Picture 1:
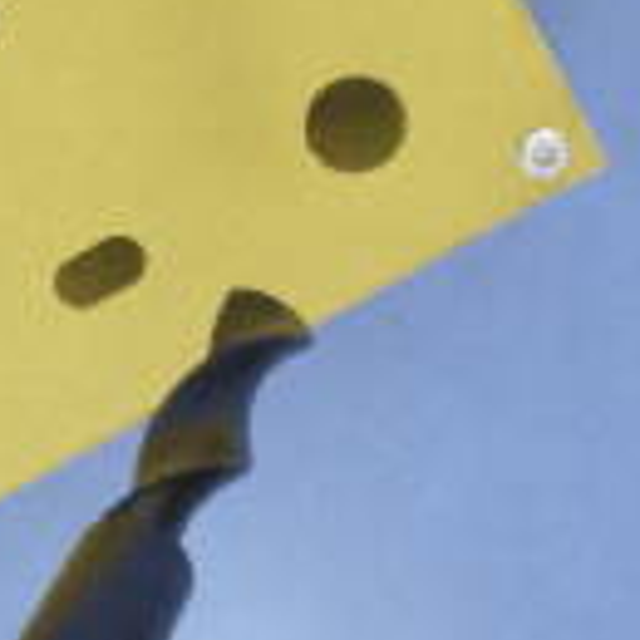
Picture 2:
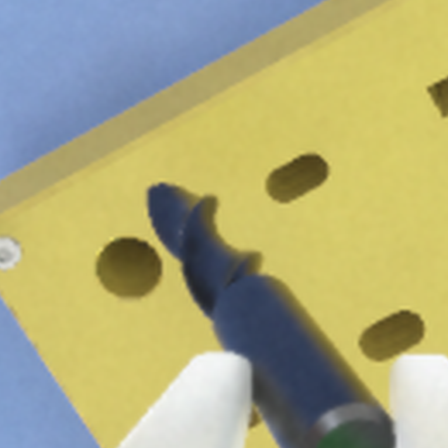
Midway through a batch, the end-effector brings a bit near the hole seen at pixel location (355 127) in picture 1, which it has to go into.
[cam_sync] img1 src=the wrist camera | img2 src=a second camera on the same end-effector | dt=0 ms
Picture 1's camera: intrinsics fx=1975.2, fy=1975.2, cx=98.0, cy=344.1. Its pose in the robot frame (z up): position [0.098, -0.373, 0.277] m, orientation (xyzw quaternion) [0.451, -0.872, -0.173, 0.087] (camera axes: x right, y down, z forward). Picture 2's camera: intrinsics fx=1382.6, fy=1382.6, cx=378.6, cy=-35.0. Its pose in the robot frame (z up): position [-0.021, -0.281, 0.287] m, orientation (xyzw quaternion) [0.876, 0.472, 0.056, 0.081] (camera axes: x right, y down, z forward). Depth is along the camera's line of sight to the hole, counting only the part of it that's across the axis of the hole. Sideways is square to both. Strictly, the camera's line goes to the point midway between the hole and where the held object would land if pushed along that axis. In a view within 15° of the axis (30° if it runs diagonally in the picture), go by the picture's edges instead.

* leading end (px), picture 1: x=271, y=318
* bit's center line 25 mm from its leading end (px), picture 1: x=208, y=433
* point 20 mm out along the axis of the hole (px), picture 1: x=380, y=185
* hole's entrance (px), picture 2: x=128, y=269
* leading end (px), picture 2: x=177, y=202
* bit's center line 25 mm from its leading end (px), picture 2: x=212, y=254
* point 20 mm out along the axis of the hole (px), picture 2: x=107, y=324
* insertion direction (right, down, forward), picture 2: [-0.02, -0.19, 0.98]
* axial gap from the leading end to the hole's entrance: 13 mm
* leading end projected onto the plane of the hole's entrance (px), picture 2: x=187, y=173
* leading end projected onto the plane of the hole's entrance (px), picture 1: x=262, y=275

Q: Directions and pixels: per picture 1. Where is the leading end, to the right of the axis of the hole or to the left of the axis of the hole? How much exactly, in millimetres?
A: 14 mm left

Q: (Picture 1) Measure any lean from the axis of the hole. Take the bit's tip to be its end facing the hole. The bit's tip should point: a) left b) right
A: a

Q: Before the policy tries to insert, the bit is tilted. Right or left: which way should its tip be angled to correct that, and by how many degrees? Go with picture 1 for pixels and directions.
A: Left, 18 degrees

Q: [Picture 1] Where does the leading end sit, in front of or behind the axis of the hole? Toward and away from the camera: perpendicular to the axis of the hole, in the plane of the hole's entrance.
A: behind

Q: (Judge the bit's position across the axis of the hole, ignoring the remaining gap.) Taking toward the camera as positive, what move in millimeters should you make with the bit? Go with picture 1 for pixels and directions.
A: 13 mm

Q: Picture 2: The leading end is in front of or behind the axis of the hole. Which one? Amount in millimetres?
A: 19 mm in front

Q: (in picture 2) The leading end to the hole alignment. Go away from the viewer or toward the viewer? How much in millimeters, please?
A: 19 mm away

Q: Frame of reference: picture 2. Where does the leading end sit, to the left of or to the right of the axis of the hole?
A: right
